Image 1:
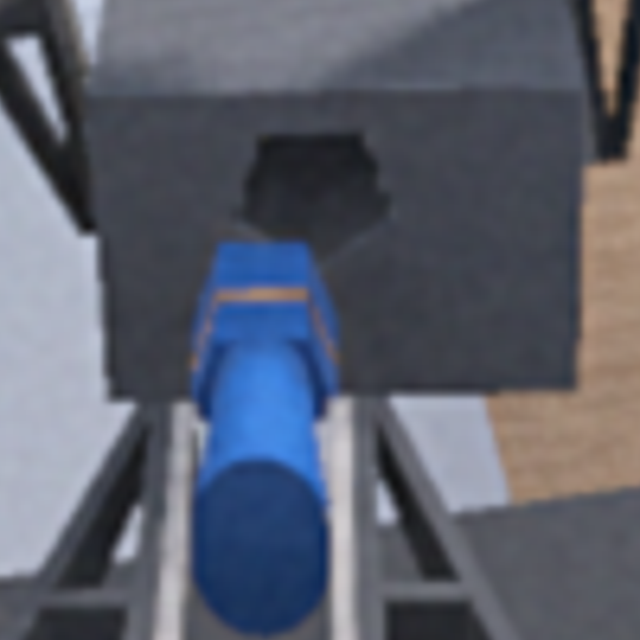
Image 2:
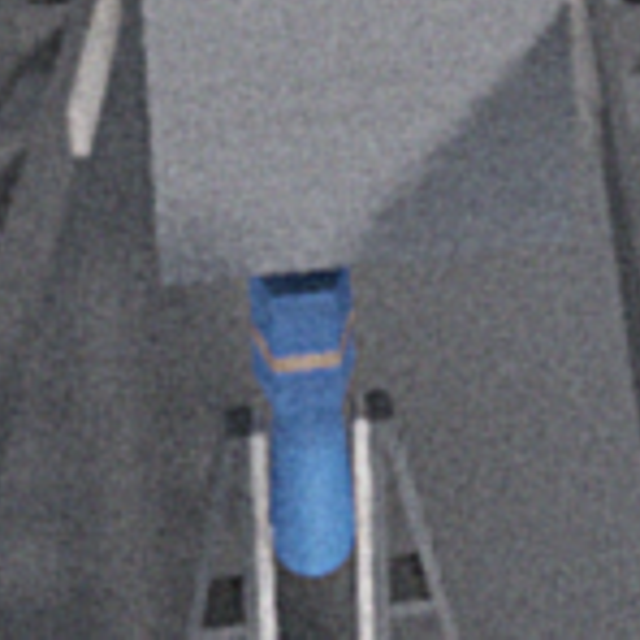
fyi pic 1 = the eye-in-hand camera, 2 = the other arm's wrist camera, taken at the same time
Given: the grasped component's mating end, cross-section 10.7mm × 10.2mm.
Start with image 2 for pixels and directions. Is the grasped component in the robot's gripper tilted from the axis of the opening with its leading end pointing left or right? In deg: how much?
Left, 0.2 deg
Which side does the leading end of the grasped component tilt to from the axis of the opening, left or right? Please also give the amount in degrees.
Left, 0.2 deg
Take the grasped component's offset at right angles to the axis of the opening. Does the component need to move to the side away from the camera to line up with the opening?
No
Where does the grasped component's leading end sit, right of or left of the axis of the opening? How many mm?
Left, 4 mm
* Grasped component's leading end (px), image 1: (264, 291)
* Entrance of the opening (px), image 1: (314, 197)
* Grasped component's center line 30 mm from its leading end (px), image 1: (261, 529)
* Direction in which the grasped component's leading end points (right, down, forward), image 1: [-0.01, -0.42, 0.91]
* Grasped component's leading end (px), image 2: (300, 267)
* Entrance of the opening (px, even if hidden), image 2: (338, 206)
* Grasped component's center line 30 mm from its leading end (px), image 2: (311, 503)
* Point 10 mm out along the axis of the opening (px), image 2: (341, 292)
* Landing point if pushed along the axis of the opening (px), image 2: (297, 191)
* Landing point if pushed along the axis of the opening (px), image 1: (266, 235)
